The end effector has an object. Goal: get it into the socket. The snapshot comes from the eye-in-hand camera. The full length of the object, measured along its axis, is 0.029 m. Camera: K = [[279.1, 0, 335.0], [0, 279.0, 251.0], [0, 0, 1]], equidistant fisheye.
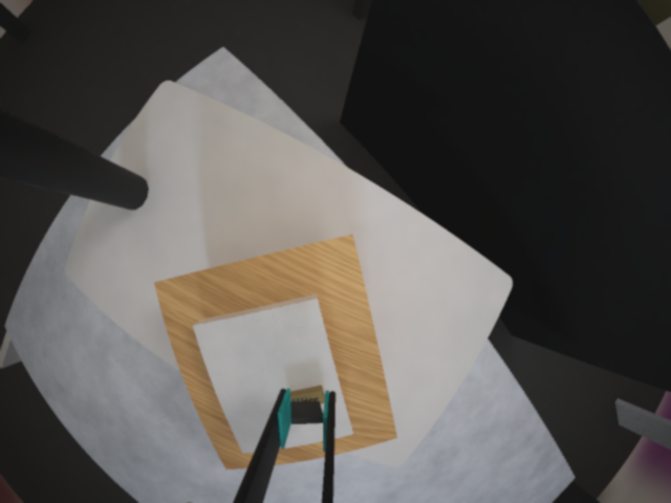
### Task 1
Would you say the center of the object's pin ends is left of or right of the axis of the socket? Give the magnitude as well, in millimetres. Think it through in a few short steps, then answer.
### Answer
Tip at (304, 398), socket at (307, 401)
Gap along the axis ≈ 7.4 mm
Pushed straight in, it lands at (304, 392)
Its miss has a component of 2.8 px left
Scale that way ≈ 1.63 px/mm
Offset = 2.8 / 1.63 = 1.7 mm
So: 1.7 mm left
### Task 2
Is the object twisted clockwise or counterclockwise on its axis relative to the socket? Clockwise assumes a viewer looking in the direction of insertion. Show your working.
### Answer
Across its tip, its midline runs from (292, 398) to (315, 398)
Matched to the socket, that would run from (293, 401) to (315, 395)
So it's rolled about 14° clockwise
So: clockwise
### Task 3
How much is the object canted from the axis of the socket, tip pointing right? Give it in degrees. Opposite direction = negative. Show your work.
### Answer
Tip at (304, 398)
20 mm back along its center line: (306, 413)
If it were straight, that would be at (304, 416)
The difference has a component of 2.5 px right
At about 1.92 px/mm, that's 2.5 / 1.92 = 1.3 mm
Its back end leans asin(1.3 / 20) = 4° that way, so its tip points left
So: -4
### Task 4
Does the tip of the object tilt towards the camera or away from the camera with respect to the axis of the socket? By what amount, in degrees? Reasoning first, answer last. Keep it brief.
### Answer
If it were straight, the object would be seen about 29° from end-on
It's seen about 24° from end-on
Its back end leans 29 - 24 = 5° towards the camera, so its tip points away from the camera
So: 5° away
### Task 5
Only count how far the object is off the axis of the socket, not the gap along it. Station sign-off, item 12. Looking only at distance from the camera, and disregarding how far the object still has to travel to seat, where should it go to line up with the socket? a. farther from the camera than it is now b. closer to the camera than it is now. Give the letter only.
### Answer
a
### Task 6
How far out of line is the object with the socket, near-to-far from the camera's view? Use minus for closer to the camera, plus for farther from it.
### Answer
-5.9 mm
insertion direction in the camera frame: [-0.10, 0.02, 1.00]
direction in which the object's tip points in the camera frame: [-0.17, 0.10, 0.98]
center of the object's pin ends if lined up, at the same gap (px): (307, 406)
